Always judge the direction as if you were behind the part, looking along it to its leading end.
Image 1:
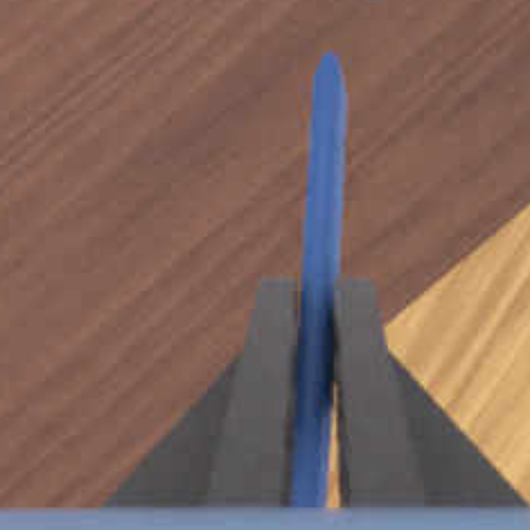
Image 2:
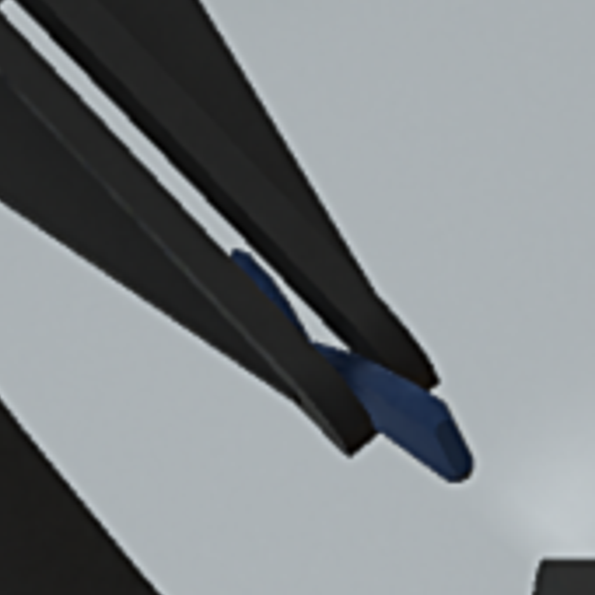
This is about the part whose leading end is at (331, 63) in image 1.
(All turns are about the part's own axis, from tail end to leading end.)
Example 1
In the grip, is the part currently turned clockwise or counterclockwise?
counterclockwise

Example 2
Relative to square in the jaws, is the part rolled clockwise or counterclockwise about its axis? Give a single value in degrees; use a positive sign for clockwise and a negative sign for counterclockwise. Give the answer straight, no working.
-12
